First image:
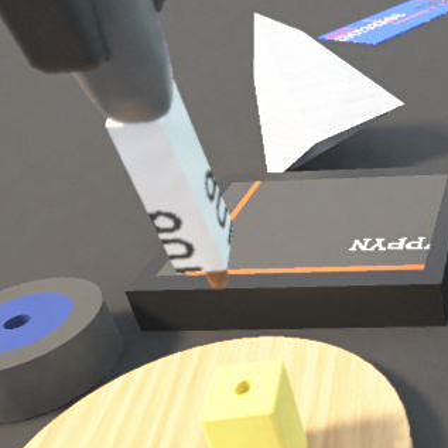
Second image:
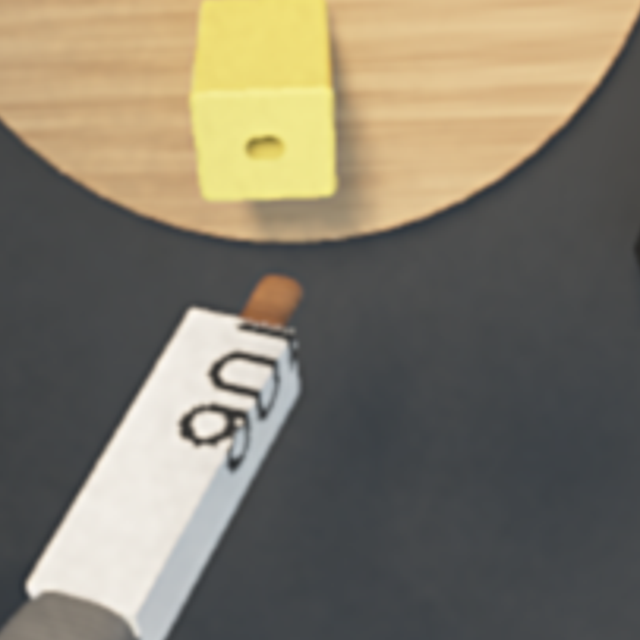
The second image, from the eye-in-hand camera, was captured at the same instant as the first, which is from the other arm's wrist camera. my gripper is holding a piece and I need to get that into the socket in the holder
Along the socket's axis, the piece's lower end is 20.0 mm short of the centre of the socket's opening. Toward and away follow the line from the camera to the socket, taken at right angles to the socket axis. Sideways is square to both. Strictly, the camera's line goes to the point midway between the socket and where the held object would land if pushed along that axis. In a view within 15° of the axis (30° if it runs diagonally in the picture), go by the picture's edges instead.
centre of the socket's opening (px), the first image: [243, 387]
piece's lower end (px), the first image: [220, 279]
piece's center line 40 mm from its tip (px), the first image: [122, 61]
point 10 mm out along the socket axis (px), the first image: [226, 339]
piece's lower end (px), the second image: [282, 287]
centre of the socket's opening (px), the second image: [265, 148]
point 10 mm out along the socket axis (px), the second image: [263, 207]
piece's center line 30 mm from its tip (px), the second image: [119, 571]
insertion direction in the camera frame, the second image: [-0.03, -0.68, 0.73]
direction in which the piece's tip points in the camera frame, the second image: [0.34, -0.70, 0.63]
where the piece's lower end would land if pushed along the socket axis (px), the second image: [282, 159]
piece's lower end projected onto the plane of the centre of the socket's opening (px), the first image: [252, 379]

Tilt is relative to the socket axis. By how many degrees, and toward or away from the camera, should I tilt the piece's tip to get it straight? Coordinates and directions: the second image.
6 degrees, away from the camera.

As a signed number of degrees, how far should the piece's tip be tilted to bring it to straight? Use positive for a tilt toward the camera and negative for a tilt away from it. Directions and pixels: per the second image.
-6°

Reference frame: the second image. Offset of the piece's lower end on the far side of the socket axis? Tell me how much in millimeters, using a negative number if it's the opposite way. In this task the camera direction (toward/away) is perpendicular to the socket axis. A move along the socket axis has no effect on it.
1.2

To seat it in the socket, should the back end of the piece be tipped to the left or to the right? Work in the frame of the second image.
right

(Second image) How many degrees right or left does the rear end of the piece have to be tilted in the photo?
21° right.
